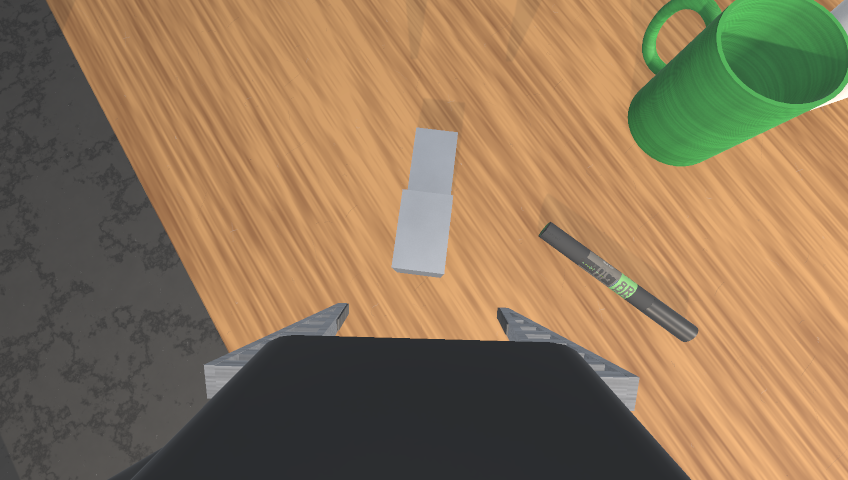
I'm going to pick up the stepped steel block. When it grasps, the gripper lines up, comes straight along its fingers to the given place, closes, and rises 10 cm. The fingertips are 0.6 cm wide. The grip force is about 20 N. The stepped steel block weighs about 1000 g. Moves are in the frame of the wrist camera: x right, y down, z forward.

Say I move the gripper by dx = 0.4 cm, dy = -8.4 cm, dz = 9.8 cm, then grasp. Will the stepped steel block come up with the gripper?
No

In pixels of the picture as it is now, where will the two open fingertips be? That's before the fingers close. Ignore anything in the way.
[381, 180] and [474, 183]

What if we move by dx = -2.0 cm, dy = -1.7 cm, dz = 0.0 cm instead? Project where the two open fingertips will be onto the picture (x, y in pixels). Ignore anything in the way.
[310, 276] and [458, 280]

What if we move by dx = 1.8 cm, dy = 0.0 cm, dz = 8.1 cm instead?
[396, 285] and [496, 288]

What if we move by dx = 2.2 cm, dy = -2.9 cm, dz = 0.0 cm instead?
[391, 251] and [539, 255]
